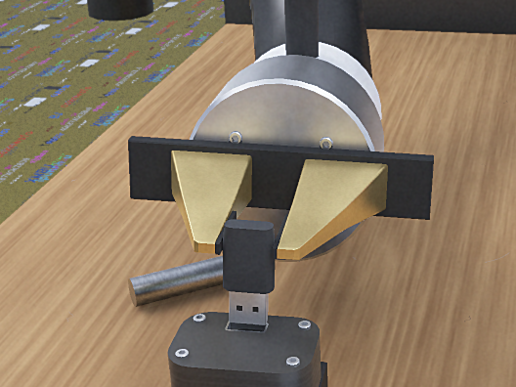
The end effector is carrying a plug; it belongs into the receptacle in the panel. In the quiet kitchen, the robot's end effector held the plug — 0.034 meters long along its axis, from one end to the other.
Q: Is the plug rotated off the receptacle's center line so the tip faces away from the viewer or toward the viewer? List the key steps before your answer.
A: If it were straight, the plug would be seen about 57° from end-on
It's seen about 61° from end-on
Its tail end leans 61 - 57 = 4° away from the viewer, so its tip points toward the viewer
So: toward

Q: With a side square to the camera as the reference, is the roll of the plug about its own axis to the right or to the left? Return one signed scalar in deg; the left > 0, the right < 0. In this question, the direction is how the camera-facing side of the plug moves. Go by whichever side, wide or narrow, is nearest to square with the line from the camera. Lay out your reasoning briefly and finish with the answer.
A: Across its tip, its midline runs from (230, 319) to (266, 322)
Square to the camera, that would run from (230, 321) to (267, 320)
So it's rolled about 11° to the left
So: 11

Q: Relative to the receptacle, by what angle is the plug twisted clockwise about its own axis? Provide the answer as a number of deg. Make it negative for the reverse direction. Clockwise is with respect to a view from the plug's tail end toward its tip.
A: -3

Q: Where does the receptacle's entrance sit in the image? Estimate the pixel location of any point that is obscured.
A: (246, 326)

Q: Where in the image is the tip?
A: (248, 321)

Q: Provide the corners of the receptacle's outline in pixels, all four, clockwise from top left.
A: (230, 321), (266, 323), (263, 331), (226, 329)

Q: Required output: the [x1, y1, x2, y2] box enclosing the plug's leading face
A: [229, 316, 268, 325]

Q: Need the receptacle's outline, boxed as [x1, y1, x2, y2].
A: [226, 321, 266, 331]

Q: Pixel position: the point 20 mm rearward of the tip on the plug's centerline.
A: (248, 265)

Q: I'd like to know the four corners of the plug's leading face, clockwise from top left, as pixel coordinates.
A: (231, 316), (268, 319), (265, 325), (229, 322)

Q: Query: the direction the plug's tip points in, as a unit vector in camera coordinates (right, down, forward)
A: [-0.03, 0.94, 0.34]

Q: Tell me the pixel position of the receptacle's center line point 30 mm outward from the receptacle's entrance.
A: (241, 245)

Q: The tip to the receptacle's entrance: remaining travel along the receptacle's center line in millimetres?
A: 2.1 mm

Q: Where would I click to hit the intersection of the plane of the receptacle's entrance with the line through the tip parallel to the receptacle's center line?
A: (249, 326)

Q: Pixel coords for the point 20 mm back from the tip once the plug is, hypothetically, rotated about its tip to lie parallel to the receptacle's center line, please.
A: (244, 267)
